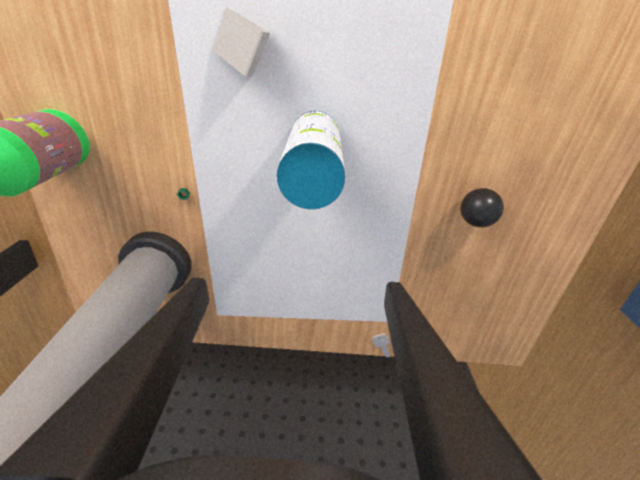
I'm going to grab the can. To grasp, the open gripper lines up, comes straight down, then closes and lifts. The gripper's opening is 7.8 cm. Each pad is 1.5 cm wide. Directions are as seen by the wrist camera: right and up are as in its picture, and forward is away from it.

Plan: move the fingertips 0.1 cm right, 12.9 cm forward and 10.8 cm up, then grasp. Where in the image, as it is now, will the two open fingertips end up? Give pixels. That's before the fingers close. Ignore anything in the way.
[260, 134] and [356, 135]

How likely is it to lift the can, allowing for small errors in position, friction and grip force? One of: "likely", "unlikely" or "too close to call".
unlikely
